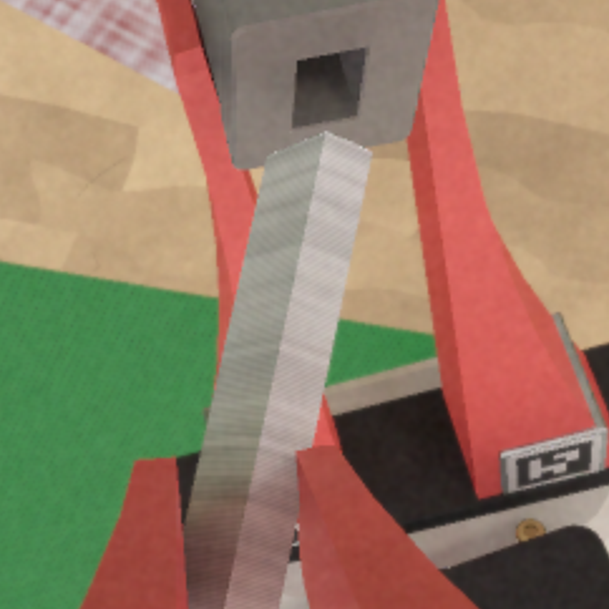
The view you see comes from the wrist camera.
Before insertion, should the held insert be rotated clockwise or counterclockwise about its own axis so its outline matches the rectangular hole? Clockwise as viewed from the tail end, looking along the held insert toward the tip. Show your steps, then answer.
Across its tip, its midline runs from x=295, y=142 to x=340, y=162
Matched to the rectangular hole, that would run from x=290, y=147 to x=346, y=157
So it's rolled about 32° clockwise
So: Counterclockwise

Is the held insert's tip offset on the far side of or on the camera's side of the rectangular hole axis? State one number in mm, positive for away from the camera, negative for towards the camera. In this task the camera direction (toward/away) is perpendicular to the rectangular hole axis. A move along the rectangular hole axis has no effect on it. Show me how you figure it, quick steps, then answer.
Tip at x=318, y=152, rectangular hole at x=328, y=91
Gap along the axis ≈ 7.3 mm
Pushed straight in, it lands at x=300, y=88
Its miss has a component of 11.0 px towards the camera
Scale that way ≈ 6.06 px/mm
Offset = 11.0 / 6.06 = 1.8 mm
So: -1.8

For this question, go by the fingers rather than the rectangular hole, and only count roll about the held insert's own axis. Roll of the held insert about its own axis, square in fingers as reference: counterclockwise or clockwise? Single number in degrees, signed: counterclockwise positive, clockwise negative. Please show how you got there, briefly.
Across its tip, its midline runs from x=295, y=142 to x=340, y=162
Square in the fingers, that would run from x=290, y=147 to x=346, y=157
So it's rolled about 31° clockwise
So: -31

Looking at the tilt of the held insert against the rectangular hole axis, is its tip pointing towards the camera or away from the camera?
Towards

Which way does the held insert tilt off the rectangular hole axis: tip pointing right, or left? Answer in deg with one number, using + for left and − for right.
-25

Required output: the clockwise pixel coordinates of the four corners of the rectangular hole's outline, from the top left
x=297, y=61, x=367, y=48, x=357, y=118, x=293, y=130

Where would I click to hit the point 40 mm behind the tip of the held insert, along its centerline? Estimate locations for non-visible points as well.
x=225, y=588

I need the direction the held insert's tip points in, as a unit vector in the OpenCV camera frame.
[0.23, -0.95, 0.21]

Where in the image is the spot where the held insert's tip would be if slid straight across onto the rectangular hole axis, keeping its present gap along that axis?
x=347, y=154

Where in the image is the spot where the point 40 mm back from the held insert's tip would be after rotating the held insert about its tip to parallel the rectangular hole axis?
x=436, y=579
